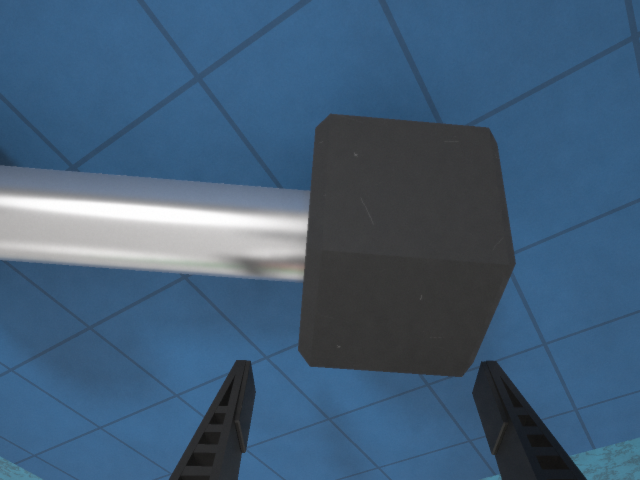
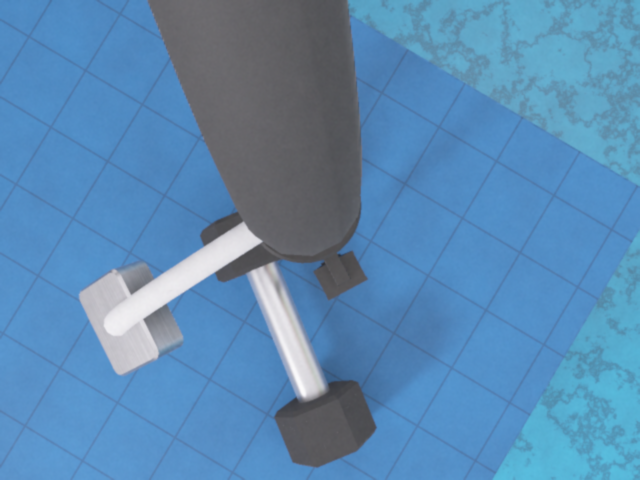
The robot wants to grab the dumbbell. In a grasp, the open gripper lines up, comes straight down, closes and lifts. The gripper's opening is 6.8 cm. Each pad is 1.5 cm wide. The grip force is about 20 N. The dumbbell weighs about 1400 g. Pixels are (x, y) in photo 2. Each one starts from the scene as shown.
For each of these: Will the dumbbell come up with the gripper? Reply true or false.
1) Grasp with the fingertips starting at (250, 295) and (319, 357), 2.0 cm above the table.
false
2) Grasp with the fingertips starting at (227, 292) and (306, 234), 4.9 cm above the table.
false
